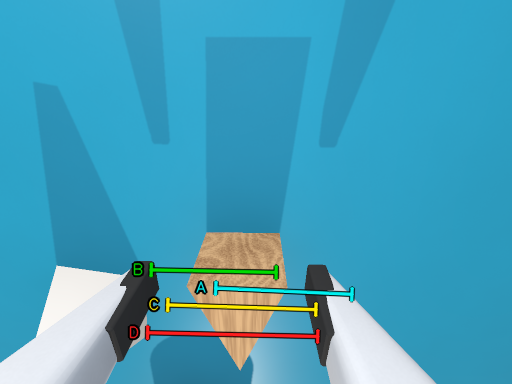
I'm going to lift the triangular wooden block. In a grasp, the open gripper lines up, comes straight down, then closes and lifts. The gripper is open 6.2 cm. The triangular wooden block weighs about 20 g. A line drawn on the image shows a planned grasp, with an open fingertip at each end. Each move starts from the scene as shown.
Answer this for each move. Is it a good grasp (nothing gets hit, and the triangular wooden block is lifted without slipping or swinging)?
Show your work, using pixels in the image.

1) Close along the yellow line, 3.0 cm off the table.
Open fingertips: [167, 304] and [315, 309]
Way in: clear.
The fingers overlap it by 0.6 cm from their tips.
Width at the pads: 2.8 cm
Once gripped, the pads press on it about 20° from head-on.
Weight: about 20 g
Center of mass: [241, 284], 0.0 cm horizontally from the middle of where it's gripped
The pads can hold that.
Answer: Yes.

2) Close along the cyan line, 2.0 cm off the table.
Open fingertips: [215, 288] and [351, 294]
Way in: a finger hits the triangular wooden block at [208, 320].
Answer: No.
